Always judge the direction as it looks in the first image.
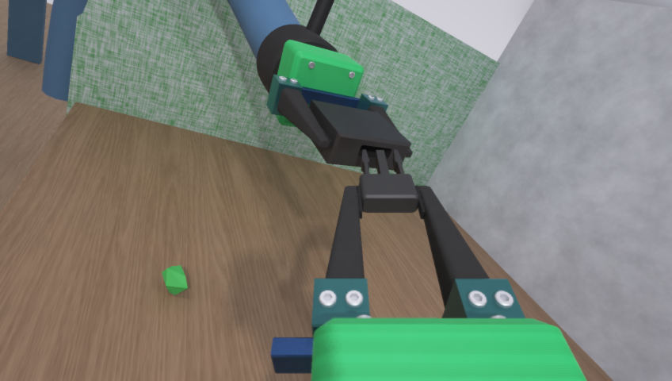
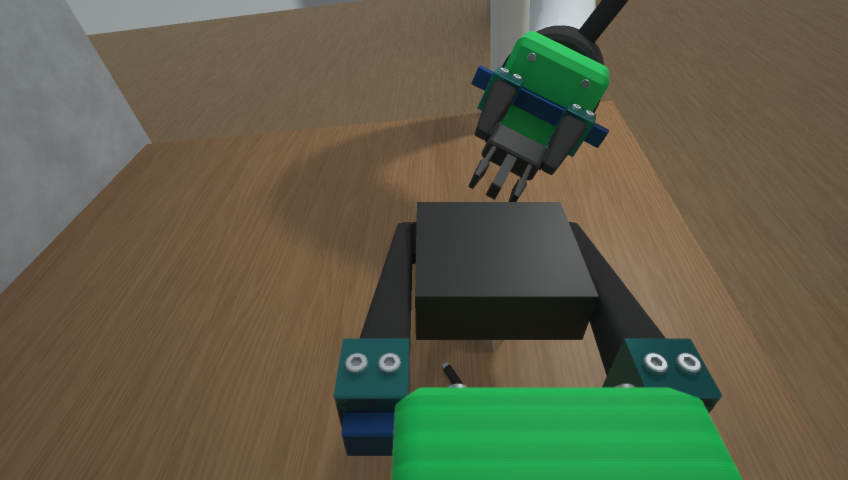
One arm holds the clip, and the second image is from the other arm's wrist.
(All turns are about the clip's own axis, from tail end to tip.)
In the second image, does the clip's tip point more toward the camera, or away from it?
Toward
